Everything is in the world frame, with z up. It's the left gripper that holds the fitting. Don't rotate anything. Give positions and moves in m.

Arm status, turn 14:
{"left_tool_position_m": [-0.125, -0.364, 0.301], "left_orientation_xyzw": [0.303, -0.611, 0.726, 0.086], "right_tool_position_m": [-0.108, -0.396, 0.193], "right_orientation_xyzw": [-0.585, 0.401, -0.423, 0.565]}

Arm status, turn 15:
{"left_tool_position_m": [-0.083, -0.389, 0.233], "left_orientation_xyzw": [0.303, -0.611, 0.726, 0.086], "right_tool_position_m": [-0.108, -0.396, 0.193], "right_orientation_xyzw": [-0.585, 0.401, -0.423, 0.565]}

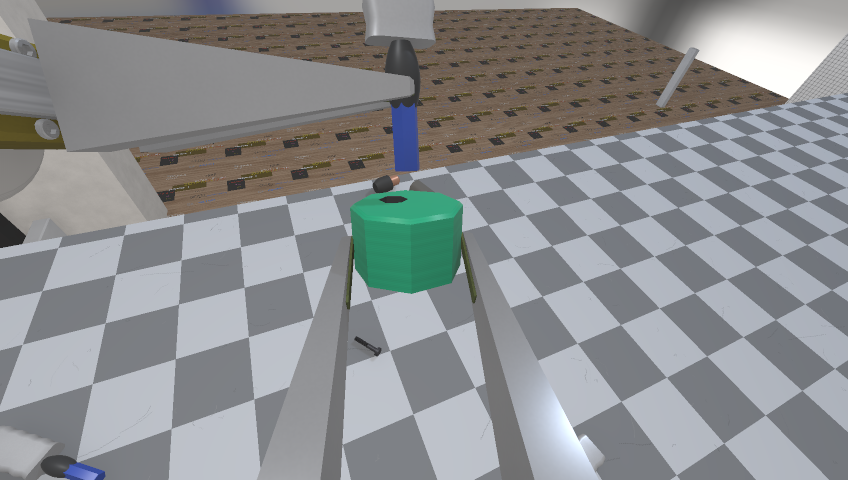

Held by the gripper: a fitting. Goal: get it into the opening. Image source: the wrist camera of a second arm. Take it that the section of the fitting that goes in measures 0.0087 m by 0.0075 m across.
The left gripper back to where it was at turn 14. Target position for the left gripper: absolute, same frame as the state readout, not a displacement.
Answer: [-0.125, -0.364, 0.301]

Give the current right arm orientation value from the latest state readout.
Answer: [-0.585, 0.401, -0.423, 0.565]
